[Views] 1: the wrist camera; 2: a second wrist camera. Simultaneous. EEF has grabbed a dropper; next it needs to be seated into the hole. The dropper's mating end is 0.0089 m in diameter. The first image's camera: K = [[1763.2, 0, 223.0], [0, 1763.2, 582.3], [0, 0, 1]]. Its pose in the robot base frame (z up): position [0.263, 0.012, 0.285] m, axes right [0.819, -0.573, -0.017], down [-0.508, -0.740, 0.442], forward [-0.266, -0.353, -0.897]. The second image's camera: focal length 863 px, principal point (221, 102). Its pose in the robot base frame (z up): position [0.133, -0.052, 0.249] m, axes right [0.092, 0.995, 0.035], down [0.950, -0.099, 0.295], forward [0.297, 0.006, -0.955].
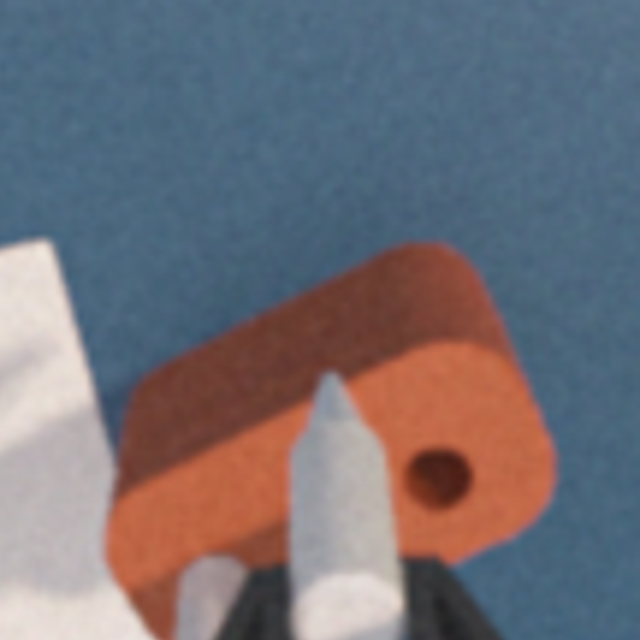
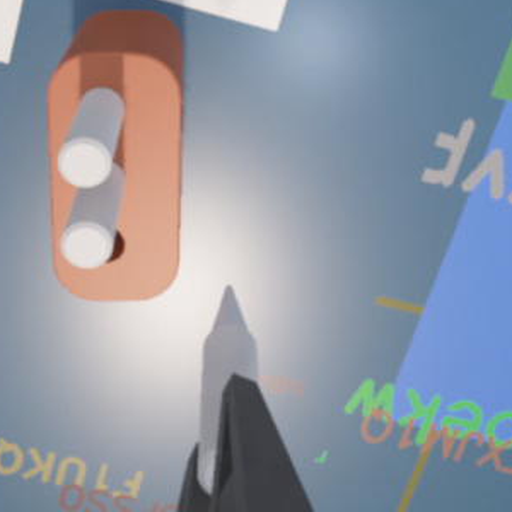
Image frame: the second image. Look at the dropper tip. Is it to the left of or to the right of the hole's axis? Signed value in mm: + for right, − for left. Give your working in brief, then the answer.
Tip at (228, 288), hole at (104, 244)
Gap along the axis ≈ 27.4 mm
Pushed straight in, it lands at (224, 233)
Its miss has a component of 118.6 px right
Scale that way ≈ 4.0 px/mm
Offset = 118.6 / 4.0 = 29.6 mm
=> 29.6
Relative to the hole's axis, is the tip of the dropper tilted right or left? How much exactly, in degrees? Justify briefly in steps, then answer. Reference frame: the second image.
Tip at (228, 288)
30 mm back along its center line: (230, 365)
If it were straight, that would be at (235, 368)
The difference has a component of 5.9 px left
At about 5.34 px/mm, that's 5.9 / 5.34 = 1.1 mm
Its back end leans asin(1.1 / 30) = 2° that way, so its tip points right
=> 2° right
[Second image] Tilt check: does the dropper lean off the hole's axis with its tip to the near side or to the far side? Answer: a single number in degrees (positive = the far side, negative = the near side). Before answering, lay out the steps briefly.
If it were straight, the dropper would be seen about 29° from end-on
It's seen about 28° from end-on
Its back end leans 29 - 28 = 1° to the near side, so its tip points to the far side
=> 1
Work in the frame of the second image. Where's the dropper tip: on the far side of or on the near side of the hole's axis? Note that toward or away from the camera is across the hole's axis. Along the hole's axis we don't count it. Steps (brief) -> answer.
The second image: tip at (228, 288), hole at (104, 244)
The first image: tip at (330, 379), hole at (438, 479)
Let g be the gap along the axis, d the offset away from the second image's camera, and s the offset to the right in the second image
s ≈ 29.6 mm
In the second image it looks 4.3 mm out along the axis: 0.45 g + 0.88 d - 0.13 s = 4.3
In the first image it looks -9.9 mm across the axis (right is positive): 0.98 d - 0.17 s = -9.9
Solving: g = 27.8 mm, d = -5.0 mm
=> near side
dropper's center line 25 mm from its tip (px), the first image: (337, 465)
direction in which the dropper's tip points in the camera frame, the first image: [0.02, -0.48, 0.88]
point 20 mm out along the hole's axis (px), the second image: (96, 284)
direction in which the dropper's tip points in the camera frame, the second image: [0.00, -0.27, 0.96]
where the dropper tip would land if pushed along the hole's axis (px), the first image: (323, 311)
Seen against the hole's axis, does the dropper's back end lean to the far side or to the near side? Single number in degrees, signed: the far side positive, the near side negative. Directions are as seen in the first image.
2
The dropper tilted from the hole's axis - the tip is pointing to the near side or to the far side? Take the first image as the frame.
near side
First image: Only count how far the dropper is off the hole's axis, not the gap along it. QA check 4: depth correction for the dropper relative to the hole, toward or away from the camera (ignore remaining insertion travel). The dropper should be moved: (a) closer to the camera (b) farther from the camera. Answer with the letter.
b
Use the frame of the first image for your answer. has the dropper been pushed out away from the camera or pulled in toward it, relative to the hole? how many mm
pulled in toward the camera, 27.7 mm
